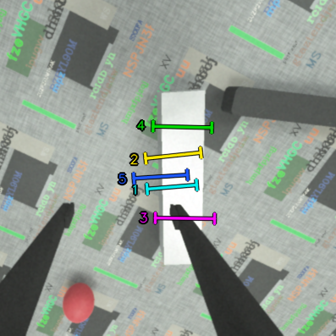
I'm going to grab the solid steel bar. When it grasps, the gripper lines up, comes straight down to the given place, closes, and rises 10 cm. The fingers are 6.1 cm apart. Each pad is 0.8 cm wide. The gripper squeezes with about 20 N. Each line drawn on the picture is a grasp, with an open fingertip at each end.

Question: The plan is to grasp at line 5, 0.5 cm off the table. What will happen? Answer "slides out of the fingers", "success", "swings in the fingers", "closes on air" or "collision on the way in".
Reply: collision on the way in
